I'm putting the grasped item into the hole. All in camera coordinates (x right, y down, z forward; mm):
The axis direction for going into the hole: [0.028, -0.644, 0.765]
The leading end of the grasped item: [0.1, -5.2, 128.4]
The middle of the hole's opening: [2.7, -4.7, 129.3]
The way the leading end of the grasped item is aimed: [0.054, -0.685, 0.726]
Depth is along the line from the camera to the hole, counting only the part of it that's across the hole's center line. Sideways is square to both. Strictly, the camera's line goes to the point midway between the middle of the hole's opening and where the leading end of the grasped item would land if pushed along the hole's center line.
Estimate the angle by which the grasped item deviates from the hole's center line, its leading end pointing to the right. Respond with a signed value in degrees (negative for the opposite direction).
+1
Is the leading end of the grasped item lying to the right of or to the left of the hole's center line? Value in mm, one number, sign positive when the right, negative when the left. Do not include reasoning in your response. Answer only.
-2.5
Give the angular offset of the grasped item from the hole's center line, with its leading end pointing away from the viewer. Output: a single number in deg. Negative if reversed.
-3
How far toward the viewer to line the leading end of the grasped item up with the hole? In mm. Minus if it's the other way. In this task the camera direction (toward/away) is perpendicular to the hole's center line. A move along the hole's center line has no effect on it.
-0.9
